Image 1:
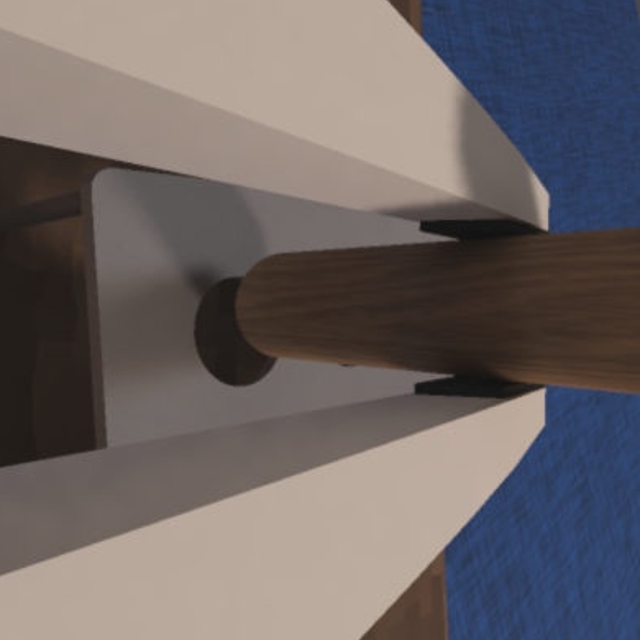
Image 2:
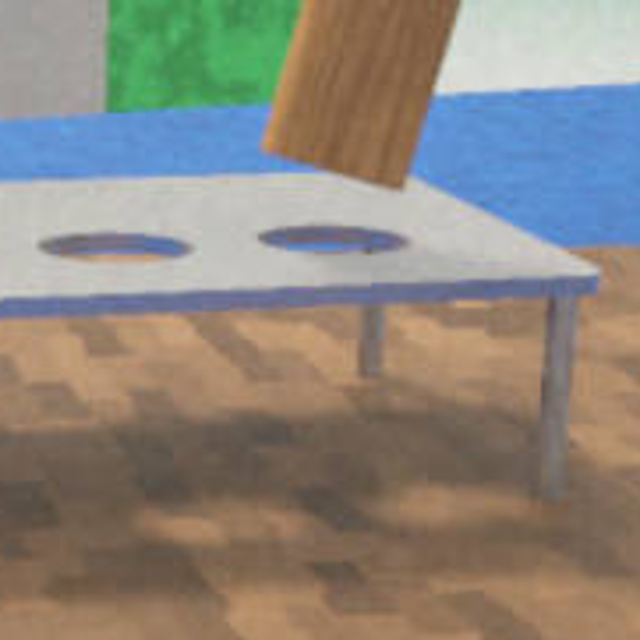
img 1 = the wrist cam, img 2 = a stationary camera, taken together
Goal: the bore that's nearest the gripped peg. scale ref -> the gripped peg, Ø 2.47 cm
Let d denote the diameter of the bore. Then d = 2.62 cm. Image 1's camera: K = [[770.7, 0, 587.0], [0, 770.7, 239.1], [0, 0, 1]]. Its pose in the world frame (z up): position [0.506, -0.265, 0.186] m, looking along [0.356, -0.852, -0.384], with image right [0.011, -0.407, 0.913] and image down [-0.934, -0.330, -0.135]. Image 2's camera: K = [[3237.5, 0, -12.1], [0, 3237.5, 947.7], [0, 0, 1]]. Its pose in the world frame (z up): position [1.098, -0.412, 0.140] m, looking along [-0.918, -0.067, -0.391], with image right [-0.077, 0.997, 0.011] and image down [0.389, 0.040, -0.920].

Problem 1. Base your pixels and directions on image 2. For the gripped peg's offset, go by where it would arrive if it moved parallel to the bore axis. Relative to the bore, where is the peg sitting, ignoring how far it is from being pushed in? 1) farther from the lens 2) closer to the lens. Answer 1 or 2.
2
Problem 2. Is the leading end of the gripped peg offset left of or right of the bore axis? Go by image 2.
left
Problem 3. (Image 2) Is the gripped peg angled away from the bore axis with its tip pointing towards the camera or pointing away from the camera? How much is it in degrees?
towards, 11°
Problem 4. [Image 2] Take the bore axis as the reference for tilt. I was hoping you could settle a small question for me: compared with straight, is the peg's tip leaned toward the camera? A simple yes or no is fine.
Yes
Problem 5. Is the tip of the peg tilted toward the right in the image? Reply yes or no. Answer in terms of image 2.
no
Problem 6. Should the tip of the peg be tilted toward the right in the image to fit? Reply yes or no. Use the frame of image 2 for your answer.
yes
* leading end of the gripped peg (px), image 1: [287, 304]
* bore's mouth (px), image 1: [241, 330]
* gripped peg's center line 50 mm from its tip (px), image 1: [419, 306]
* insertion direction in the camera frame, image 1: [-0.91, 0.14, 0.38]
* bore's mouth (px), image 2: [334, 239]
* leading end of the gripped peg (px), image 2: [331, 171]
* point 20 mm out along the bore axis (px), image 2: [340, 117]
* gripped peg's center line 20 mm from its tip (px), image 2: [368, 50]
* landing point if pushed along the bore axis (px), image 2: [327, 245]
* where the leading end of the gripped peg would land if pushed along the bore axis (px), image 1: [249, 310]
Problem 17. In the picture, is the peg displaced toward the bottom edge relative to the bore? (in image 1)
No
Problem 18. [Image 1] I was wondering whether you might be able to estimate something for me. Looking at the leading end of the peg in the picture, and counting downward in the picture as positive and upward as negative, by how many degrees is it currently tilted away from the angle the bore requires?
-5°
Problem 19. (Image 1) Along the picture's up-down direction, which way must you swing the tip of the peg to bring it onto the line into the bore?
Downward
